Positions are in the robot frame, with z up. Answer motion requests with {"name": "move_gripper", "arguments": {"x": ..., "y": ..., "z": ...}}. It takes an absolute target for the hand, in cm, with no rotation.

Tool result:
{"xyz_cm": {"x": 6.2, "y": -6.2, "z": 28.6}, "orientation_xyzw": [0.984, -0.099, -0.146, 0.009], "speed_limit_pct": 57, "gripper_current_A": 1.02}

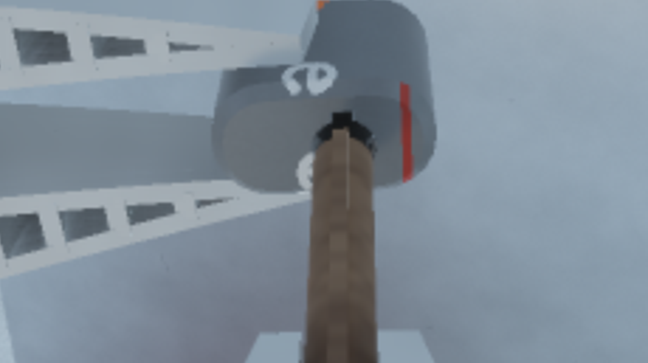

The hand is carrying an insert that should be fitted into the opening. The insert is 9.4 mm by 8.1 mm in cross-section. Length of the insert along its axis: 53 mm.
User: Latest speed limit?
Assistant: 57%
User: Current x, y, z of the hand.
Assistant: {"x": 6.2, "y": -6.2, "z": 28.6}
